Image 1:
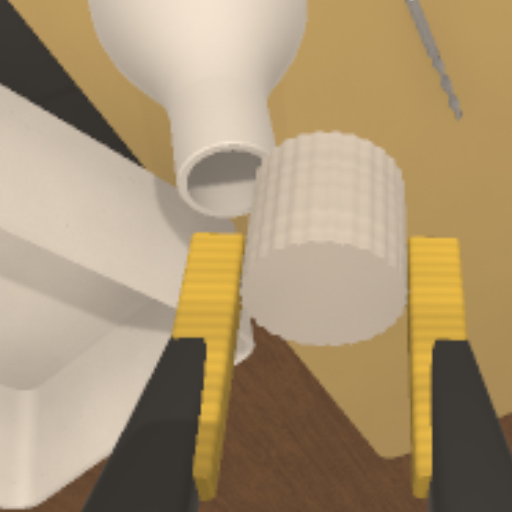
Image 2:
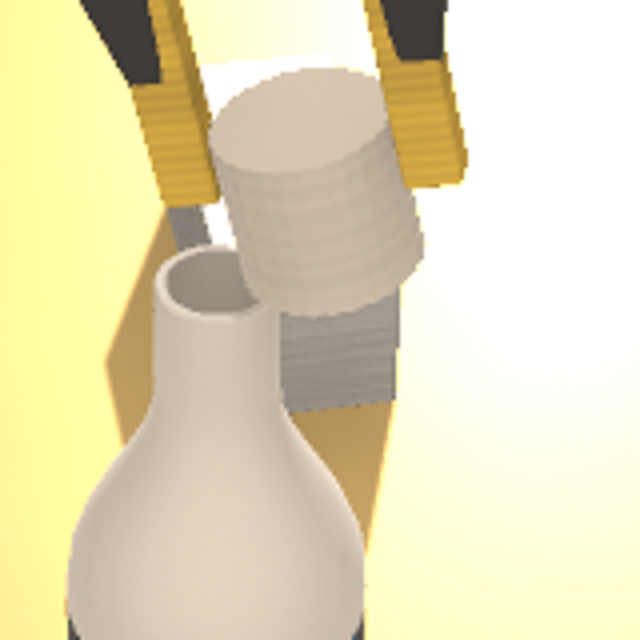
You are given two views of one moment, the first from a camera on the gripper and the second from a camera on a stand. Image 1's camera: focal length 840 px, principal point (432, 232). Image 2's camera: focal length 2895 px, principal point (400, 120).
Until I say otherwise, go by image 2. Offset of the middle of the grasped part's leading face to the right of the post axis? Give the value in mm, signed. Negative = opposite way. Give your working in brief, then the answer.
Leading end at (335, 259), post at (217, 281)
Gap along the axis ≈ 5.4 mm
Pushed straight on, it lands at (334, 291)
Its miss has a component of 116.7 px to the right
Scale that way ≈ 7.38 px/mm
Offset = 116.7 / 7.38 = 15.8 mm
Final answer: 15.8
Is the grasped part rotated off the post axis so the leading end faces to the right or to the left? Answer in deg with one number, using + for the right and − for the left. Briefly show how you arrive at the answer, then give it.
Leading end at (335, 259)
20 mm back along its center line: (305, 137)
If it were straight, that would be at (338, 138)
The difference has a component of 33.6 px to the left
At about 7.66 px/mm, that's 33.6 / 7.66 = 4.4 mm
Its back end leans asin(4.4 / 20) = 13° that way, so its leading end points to the right
Final answer: 13
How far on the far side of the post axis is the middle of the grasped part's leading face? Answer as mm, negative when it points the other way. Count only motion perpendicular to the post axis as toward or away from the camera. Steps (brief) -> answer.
Image 2: leading end at (335, 259), post at (217, 281)
Image 1: leading end at (330, 188), post at (230, 182)
Let g be the gap along the axis, d the offset away from image 2's camera, and s the offset to the right in image 2
s ≈ 15.8 mm
In image 2 it looks 2.9 mm out along the axis: 0.78 g + 0.62 d - 0.02 s = 2.9
In image 1 it looks 3.3 mm out along the axis: 0.69 g - 0.72 d - 0.1 s = 3.3
Solving: g = 5.4 mm, d = -1.6 mm
Final answer: -1.6
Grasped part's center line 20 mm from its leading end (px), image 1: (325, 281)
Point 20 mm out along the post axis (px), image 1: (245, 272)
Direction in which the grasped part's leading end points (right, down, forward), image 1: [-0.04, -0.73, 0.68]
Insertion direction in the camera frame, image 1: [-0.27, -0.72, 0.64]
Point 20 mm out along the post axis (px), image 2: (217, 162)
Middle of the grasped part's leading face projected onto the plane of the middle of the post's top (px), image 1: (324, 166)
